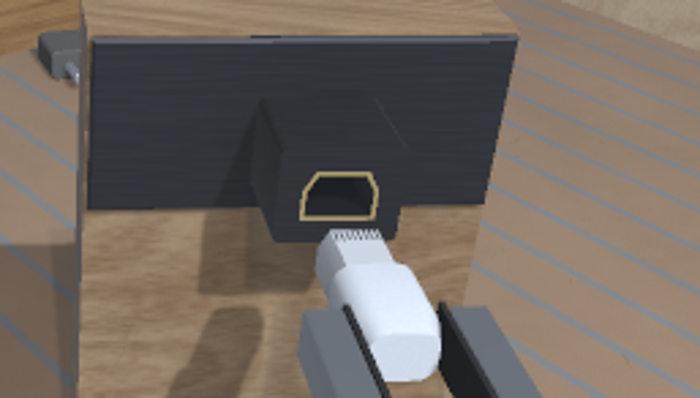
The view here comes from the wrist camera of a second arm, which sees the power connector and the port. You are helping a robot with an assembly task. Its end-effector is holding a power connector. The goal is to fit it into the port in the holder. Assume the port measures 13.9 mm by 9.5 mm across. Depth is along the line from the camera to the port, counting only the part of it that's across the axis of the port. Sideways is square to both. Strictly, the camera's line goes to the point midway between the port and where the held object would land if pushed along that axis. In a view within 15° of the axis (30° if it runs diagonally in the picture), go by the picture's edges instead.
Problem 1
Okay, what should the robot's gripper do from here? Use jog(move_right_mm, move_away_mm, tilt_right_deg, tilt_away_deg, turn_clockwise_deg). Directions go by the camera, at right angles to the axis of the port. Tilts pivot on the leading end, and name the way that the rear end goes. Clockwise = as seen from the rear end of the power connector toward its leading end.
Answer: jog(2.8, -5.4, 0, 0, 0)
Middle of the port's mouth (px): (340, 196)
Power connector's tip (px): (350, 249)
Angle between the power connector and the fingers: 0.0 deg
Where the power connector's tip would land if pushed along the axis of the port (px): (337, 222)
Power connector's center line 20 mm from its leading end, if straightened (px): (378, 305)
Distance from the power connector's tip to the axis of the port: 6.1 mm
